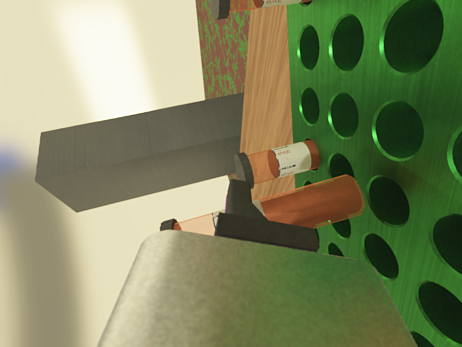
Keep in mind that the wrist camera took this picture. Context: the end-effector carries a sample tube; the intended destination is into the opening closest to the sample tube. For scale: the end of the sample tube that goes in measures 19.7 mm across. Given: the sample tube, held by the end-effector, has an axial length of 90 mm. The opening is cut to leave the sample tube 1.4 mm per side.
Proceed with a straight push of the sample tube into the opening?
Not yet. Tilt the sample tube's tail end 7° to the near side, pivoting on its tip. Move the sample tube 7 mm toward the bottom of the picture and 6 mm to the near side. Then push it straight in.
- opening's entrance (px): [385, 201]
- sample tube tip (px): [353, 194]
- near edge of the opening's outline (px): [404, 196]
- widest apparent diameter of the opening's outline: 53 px
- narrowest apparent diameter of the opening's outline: 34 px
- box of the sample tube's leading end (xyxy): [343, 176, 365, 212]
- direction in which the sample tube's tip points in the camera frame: [0.96, -0.27, 0.04]
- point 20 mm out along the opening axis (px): [346, 213]
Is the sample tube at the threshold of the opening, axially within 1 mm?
no
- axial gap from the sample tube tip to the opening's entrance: 10 mm
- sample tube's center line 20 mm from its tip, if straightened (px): [315, 205]
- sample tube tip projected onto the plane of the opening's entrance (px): [371, 189]
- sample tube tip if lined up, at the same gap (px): [367, 206]
